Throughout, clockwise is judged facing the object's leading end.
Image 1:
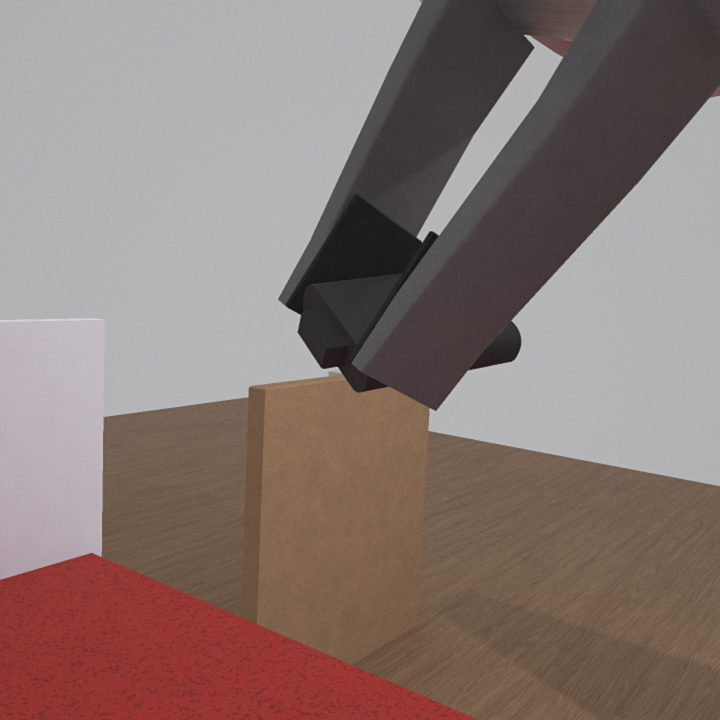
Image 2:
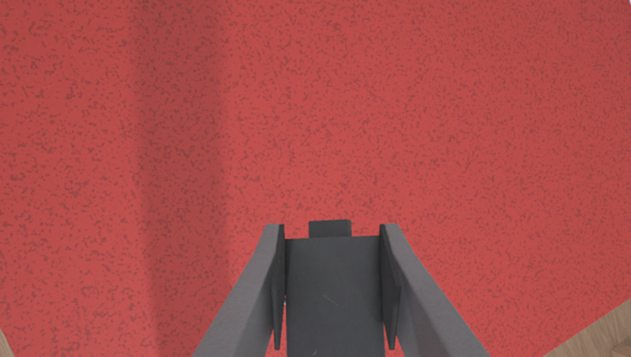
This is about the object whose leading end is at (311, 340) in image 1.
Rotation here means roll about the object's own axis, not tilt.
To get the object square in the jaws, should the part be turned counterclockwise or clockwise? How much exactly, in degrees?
Counterclockwise, 17°
